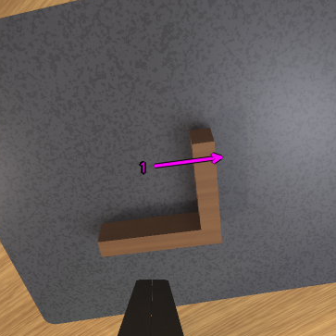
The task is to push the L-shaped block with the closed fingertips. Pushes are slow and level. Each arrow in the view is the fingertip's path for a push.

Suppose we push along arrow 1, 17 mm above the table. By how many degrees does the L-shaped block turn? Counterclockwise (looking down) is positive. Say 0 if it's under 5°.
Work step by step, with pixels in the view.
The push goes from (155, 165) to (220, 157).
In the view, it goes mostly right.
The center of mass is at (178, 211).
The push's line passes above the center of mass.
Pushing right, above the center of mass, turns it clockwise.
Answer: -21
